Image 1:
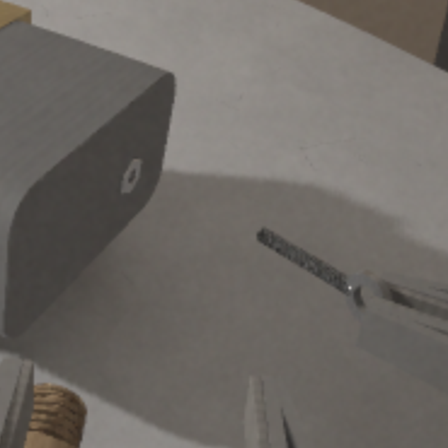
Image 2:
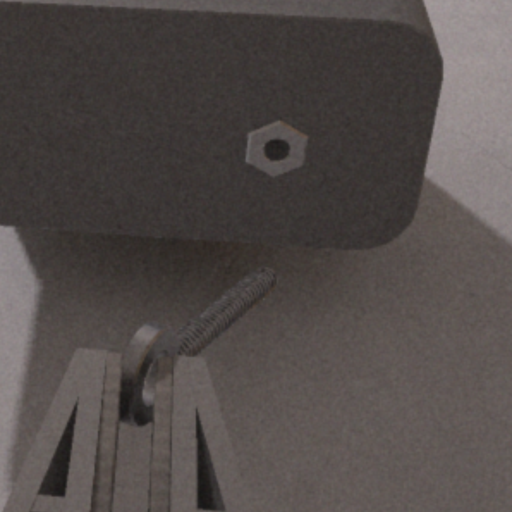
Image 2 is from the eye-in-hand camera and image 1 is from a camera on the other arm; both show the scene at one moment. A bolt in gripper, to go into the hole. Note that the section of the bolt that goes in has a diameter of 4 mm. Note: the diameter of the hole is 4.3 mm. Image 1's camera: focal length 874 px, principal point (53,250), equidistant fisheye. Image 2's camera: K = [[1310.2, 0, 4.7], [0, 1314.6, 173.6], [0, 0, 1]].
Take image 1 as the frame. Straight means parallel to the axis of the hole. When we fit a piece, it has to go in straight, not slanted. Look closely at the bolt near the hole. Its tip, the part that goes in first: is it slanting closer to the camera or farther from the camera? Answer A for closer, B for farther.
B
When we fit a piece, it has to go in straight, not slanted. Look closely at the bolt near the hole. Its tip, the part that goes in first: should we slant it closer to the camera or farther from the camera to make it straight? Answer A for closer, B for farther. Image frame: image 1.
A
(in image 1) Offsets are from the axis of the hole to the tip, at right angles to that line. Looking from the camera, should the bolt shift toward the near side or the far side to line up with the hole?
Far side
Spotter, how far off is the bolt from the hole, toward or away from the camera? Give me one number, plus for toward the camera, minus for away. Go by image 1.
+4 mm
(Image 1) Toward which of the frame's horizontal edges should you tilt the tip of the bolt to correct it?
Toward the bottom edge
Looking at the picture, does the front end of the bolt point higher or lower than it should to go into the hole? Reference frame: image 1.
higher
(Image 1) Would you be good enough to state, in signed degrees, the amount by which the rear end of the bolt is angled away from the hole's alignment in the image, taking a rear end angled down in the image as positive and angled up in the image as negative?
+6°
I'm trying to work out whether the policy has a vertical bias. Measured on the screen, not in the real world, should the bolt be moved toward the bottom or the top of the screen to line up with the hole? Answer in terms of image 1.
Top
